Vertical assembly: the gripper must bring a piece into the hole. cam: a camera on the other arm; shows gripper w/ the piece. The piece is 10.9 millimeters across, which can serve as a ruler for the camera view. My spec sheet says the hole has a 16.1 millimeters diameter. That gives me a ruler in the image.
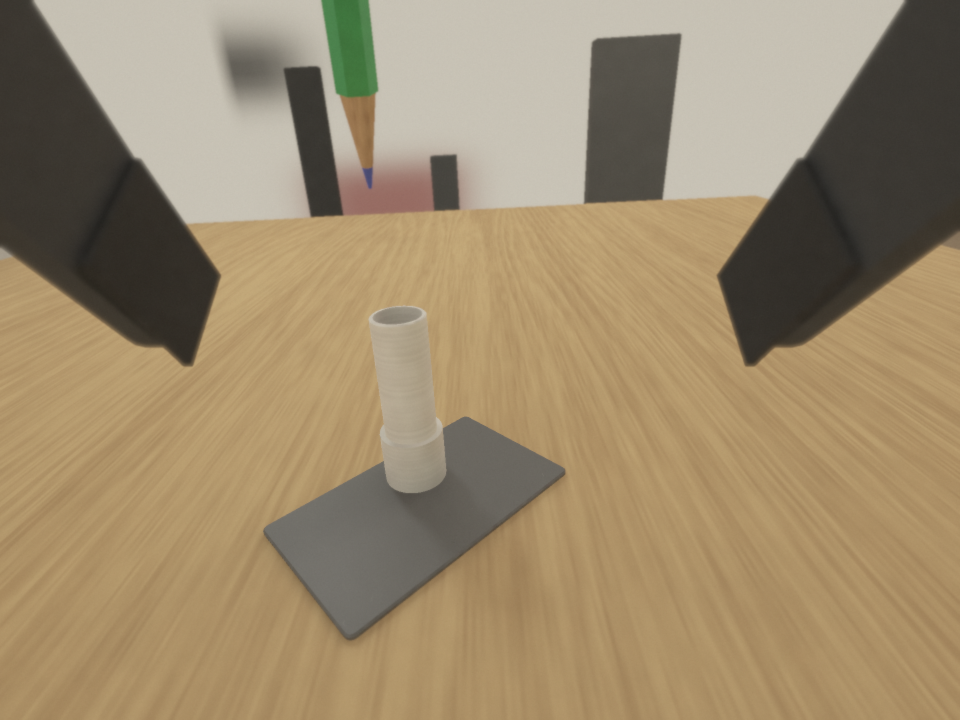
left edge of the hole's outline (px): (372, 317)
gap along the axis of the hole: 39 mm
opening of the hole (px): (397, 315)
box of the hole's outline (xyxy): [372, 306, 422, 324]
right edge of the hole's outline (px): (422, 312)
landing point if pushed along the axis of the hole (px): (386, 315)
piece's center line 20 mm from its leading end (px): (360, 113)
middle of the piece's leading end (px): (370, 188)

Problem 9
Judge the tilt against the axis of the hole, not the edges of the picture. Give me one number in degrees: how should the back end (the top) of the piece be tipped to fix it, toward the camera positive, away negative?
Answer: -15.1°

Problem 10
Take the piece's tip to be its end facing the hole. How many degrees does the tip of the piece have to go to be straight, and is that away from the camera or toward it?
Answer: 15.1°, toward the camera
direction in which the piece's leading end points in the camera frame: [0.00, 0.76, 0.65]

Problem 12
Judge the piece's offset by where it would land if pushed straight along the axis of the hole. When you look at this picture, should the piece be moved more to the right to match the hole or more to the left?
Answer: right
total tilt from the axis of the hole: 15.1°
